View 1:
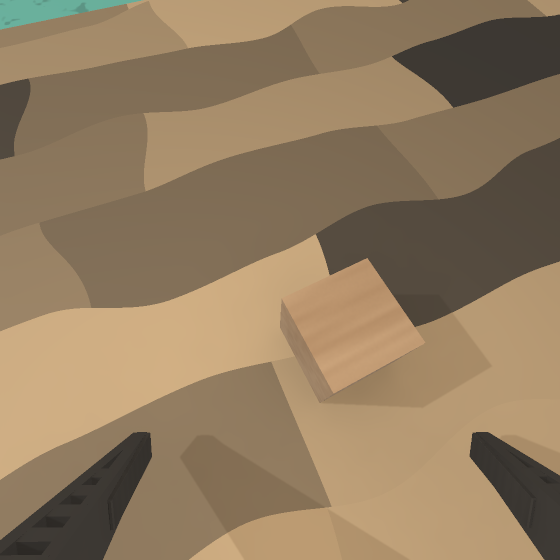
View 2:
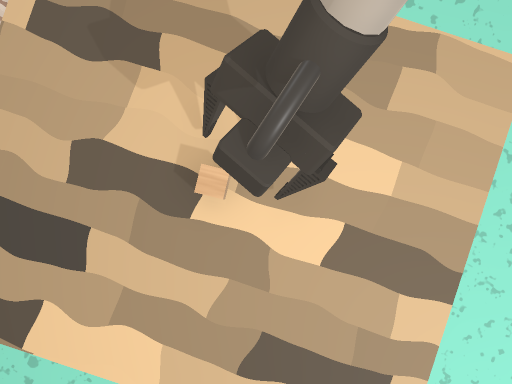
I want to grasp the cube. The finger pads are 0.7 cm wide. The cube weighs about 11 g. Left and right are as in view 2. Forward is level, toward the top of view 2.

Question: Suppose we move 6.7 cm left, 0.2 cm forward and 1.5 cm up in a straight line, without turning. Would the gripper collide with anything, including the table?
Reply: Yes
